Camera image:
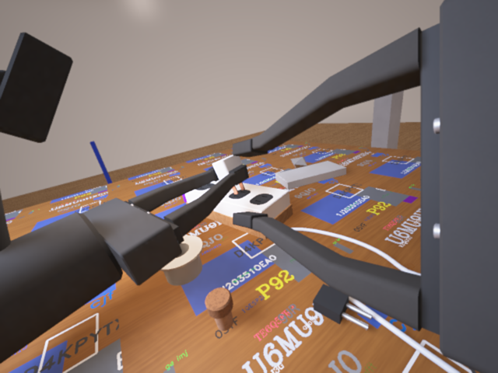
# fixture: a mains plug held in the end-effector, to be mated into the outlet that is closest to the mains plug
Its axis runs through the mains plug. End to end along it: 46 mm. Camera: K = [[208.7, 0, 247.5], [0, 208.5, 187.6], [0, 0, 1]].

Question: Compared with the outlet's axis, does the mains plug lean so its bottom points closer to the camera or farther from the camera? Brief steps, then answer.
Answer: If it were straight, the mains plug would be seen about 67° from end-on
It's seen about 79° from end-on
Its tail end leans 79 - 67 = 12° farther from the camera, so its bottom points closer to the camera
=> closer
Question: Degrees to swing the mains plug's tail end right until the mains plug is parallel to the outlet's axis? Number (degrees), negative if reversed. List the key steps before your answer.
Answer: Bottom at [240, 192]
30 mm back along its center line: [230, 170]
If it were straight, that would be at [235, 169]
The difference has a component of 5.5 px left
At about 0.82 px/mm, that's 5.5 / 0.82 = 6.7 mm
Its tail end leans asin(6.7 / 30) = 13° that way, so its bottom points right
=> 13
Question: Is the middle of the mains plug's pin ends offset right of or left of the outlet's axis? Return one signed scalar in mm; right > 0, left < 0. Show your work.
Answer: Bottom at [240, 192], outlet at [239, 194]
Gap along the axis ≈ 2.8 mm
Pushed straight in, it lands at [240, 193]
Its miss has a component of 0.8 px right
Scale that way ≈ 0.79 px/mm
Offset = 0.8 / 0.79 = 1.0 mm
=> 1.0
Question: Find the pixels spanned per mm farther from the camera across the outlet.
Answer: 0.3
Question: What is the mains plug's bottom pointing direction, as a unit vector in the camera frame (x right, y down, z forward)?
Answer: [0.39, 0.90, 0.19]
